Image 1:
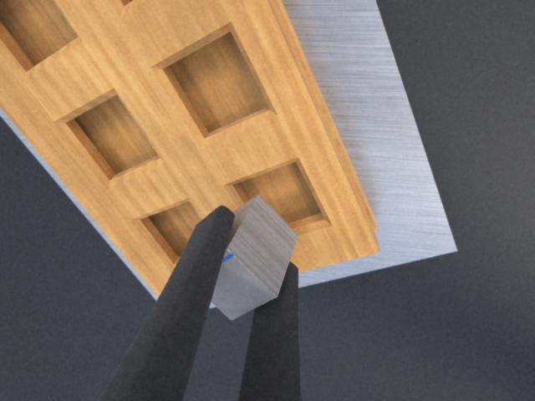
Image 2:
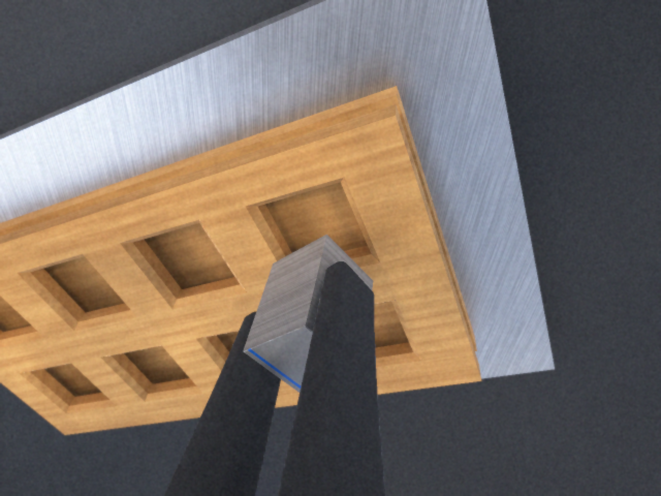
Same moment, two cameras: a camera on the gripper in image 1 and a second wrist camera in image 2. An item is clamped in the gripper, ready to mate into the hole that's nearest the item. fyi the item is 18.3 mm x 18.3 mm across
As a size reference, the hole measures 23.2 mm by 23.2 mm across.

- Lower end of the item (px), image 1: (258, 227)
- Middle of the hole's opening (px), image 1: (277, 205)
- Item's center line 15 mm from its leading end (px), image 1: (243, 257)
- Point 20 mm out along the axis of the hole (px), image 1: (267, 244)
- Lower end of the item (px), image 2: (323, 271)
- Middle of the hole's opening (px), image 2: (314, 235)
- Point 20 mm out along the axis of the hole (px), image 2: (301, 286)
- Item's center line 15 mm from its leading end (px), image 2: (312, 317)
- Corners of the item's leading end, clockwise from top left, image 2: (273, 262), (327, 233), (373, 280), (319, 303)
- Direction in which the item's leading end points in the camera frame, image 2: [0.15, -0.68, 0.72]
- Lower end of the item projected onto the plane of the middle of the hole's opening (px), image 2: (327, 251)
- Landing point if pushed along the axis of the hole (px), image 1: (263, 213)
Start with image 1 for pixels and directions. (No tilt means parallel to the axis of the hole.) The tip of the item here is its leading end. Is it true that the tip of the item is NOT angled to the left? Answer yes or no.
yes
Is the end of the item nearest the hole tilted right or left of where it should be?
right
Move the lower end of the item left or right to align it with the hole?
Right
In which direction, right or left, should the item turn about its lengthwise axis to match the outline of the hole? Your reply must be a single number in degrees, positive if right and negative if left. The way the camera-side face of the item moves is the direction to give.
17
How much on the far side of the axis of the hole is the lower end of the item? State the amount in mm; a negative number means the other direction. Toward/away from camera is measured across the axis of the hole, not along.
5
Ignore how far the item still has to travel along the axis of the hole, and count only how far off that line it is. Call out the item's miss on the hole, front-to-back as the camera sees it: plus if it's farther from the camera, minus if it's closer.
+5 mm
